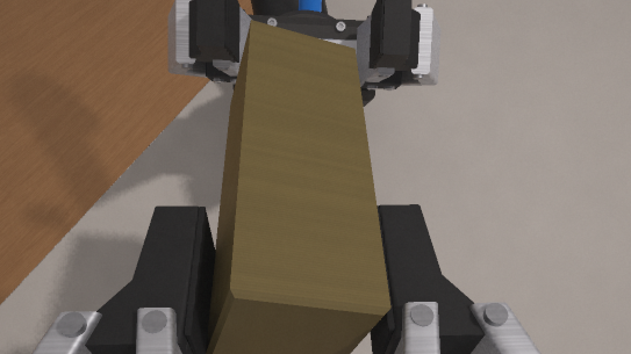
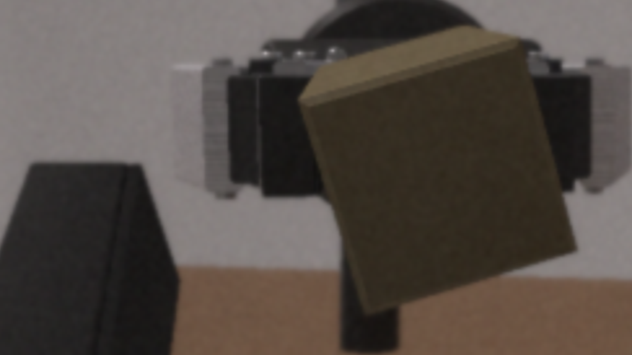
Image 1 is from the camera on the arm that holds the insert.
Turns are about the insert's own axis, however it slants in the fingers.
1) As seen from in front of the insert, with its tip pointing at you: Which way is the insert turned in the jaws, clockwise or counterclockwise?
counterclockwise

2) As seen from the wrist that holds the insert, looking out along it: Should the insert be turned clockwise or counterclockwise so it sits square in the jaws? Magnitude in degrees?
counterclockwise, 16°

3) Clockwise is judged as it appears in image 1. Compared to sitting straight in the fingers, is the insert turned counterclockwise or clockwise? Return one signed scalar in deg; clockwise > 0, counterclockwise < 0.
16

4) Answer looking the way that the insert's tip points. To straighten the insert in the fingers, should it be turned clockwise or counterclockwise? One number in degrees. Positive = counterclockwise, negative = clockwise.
16
